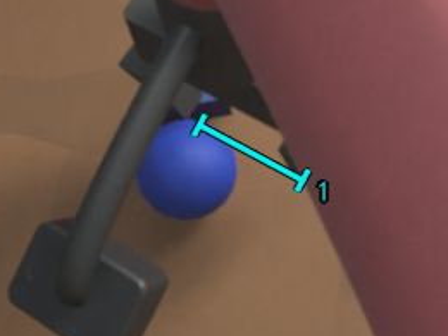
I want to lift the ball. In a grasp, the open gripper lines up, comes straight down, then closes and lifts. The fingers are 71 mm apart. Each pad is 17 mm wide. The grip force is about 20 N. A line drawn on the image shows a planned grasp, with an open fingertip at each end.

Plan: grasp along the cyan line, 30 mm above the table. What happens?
A finger hits the ball on the way in.
